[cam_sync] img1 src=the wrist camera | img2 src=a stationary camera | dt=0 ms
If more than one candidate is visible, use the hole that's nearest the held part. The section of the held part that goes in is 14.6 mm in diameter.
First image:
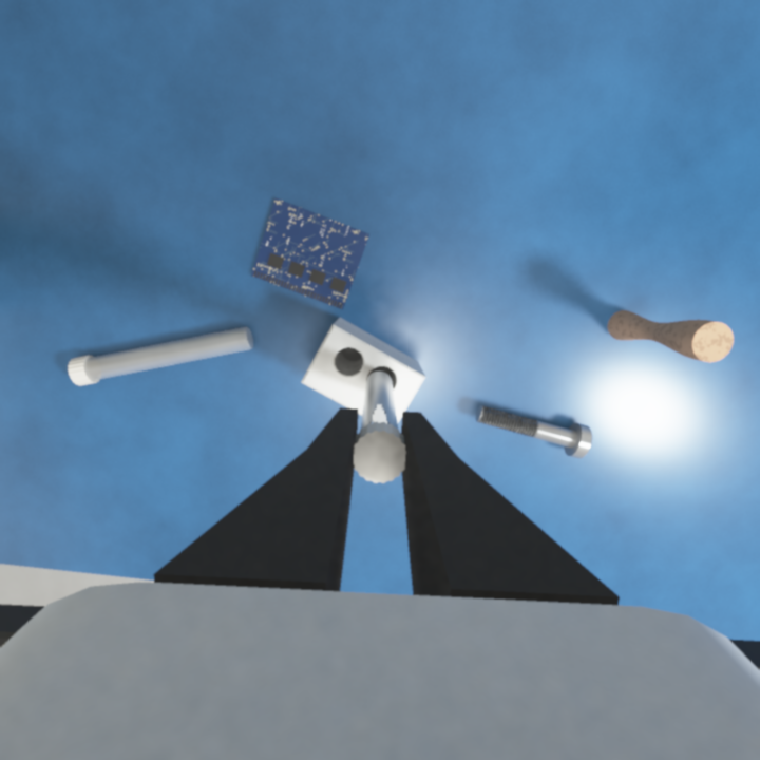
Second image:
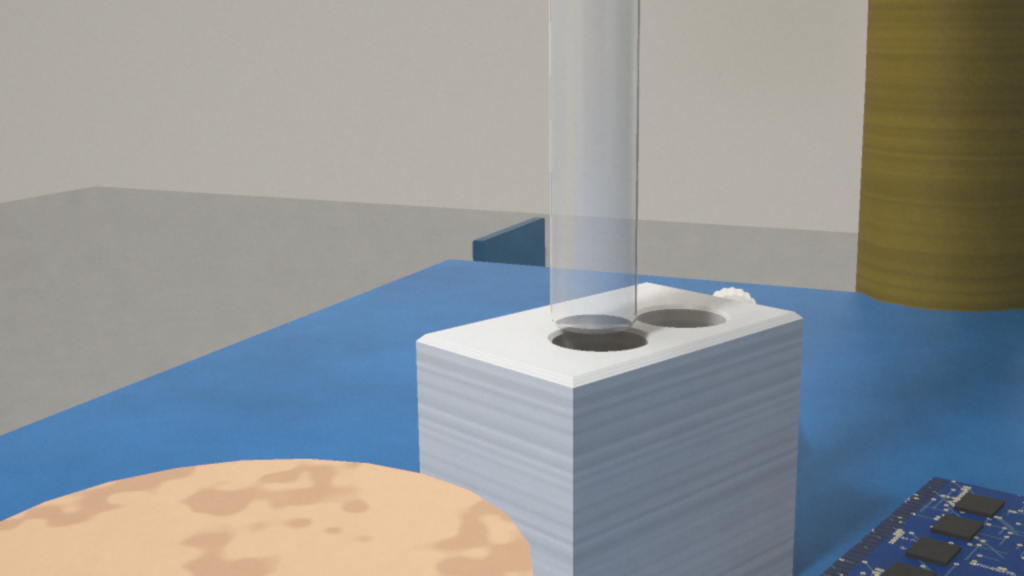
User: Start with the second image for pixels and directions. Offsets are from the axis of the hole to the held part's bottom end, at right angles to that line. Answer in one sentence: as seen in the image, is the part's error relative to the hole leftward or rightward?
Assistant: Its error is leftward.
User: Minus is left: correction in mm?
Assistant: 1.1 mm
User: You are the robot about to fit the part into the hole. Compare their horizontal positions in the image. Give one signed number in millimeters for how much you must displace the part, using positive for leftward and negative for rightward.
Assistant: -1.1 mm
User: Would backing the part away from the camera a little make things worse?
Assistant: Yes
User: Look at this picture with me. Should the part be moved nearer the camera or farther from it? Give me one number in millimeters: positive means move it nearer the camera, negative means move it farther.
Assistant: +2.0 mm
